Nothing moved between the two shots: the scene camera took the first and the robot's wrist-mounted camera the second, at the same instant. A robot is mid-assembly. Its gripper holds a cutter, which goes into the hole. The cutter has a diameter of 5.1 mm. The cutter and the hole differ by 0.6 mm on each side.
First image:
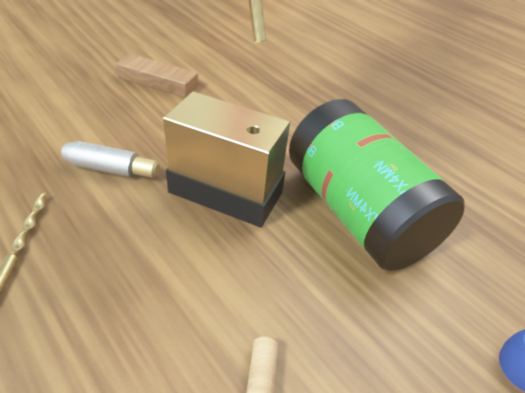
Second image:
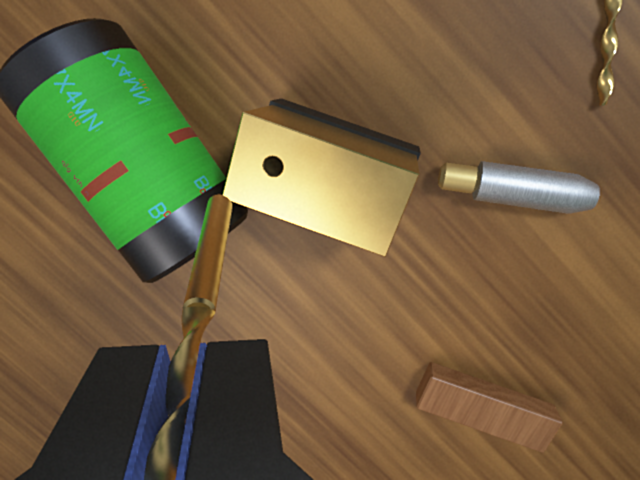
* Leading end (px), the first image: (260, 41)
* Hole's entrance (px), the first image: (253, 129)
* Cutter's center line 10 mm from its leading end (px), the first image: (256, 14)
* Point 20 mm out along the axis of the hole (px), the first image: (256, 92)
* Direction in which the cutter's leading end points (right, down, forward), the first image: [0.13, 0.88, 0.46]
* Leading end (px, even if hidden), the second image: (220, 203)
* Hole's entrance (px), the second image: (273, 166)
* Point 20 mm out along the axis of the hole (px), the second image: (253, 180)
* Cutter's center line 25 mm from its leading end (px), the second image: (205, 280)
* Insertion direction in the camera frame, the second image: [0.17, -0.34, 0.93]
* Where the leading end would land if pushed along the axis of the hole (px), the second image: (273, 166)
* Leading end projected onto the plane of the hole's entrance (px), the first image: (253, 129)
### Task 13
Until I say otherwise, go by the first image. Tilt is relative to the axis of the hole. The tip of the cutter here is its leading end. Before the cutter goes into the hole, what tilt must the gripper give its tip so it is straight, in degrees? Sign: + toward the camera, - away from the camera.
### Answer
-17°
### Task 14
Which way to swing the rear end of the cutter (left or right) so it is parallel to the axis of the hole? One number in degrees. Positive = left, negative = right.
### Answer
-12
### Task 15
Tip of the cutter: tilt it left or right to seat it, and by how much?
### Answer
Left by 12°
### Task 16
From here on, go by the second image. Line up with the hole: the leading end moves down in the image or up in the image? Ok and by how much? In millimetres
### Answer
0 mm
